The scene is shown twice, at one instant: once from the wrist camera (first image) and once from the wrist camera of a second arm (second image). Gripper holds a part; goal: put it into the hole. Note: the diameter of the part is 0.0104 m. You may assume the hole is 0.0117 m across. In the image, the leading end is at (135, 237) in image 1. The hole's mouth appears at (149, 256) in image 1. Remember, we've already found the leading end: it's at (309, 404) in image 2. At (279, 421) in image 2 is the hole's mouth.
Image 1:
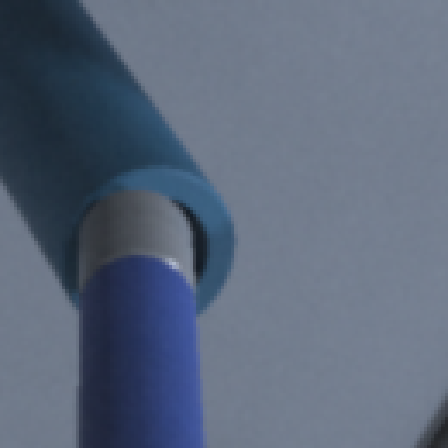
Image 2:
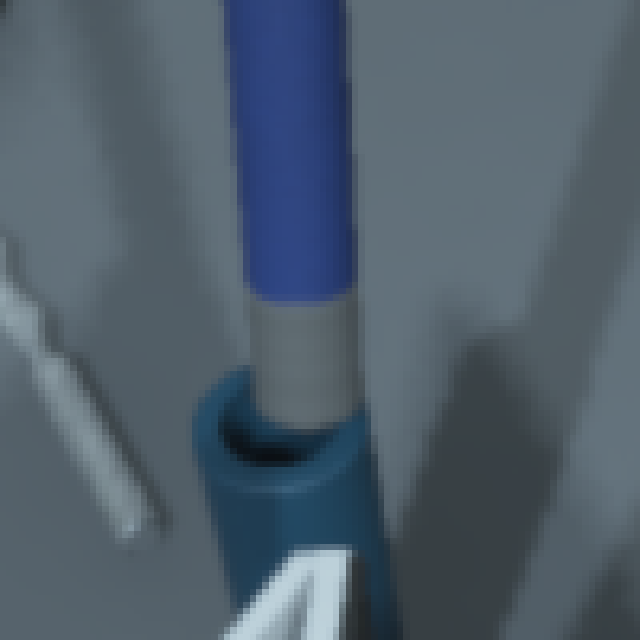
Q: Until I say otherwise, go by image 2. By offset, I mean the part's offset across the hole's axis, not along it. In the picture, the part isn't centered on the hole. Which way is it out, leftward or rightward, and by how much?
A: Rightward, 3.1 mm
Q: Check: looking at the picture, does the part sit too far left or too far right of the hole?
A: Too far right
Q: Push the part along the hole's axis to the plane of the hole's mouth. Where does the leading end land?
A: (311, 412)
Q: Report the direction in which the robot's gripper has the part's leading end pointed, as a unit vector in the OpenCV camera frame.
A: [-0.04, 0.80, 0.59]
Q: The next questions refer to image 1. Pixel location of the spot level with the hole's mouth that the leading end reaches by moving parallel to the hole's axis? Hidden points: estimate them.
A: (131, 232)
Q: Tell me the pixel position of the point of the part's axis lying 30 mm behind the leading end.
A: (139, 393)
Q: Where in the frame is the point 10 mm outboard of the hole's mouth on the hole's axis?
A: (178, 301)
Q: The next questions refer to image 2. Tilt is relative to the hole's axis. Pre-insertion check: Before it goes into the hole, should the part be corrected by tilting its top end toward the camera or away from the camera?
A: Its top end should be tilted 13.2° toward the camera.
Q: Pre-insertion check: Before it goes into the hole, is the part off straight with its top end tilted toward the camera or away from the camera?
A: Its top end is tilted 13.2° away from the camera.
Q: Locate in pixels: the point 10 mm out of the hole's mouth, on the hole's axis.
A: (265, 351)
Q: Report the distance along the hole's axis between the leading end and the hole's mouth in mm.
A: 1.2 mm
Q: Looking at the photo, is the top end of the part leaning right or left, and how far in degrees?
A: Right, 5.7°
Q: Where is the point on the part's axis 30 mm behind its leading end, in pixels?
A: (292, 125)
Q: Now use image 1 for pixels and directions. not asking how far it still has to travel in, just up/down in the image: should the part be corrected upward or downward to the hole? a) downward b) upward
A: a
